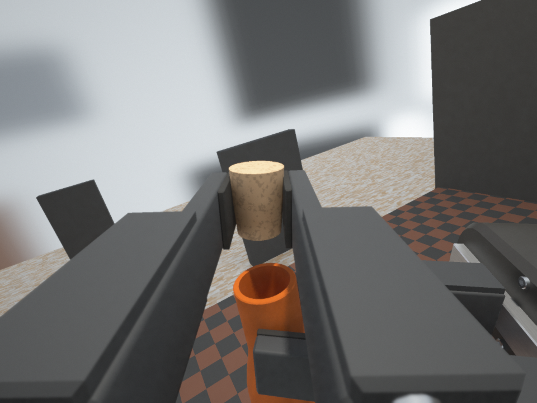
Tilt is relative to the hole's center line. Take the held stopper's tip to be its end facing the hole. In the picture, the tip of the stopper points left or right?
left
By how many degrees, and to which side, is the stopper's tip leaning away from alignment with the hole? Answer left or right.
8 degrees, left
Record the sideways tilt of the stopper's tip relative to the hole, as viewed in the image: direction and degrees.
Left, 8°
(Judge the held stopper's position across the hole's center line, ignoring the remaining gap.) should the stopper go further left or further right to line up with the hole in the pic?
further left
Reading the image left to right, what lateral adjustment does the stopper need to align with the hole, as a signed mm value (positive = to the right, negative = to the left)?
-2.3 mm
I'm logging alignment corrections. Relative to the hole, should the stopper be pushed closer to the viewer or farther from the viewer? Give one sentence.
It should be pushed closer to the viewer.
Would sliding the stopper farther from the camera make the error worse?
Yes
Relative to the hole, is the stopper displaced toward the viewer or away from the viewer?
Away from the viewer
